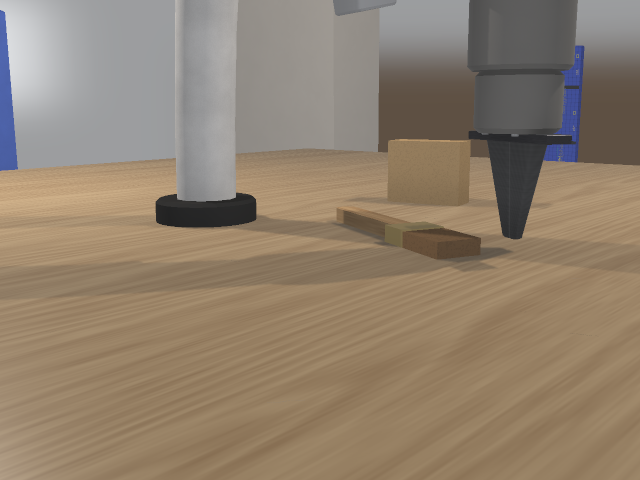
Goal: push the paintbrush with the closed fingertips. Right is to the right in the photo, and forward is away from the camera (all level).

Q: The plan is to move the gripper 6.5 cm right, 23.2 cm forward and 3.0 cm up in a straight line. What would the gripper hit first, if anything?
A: Nothing
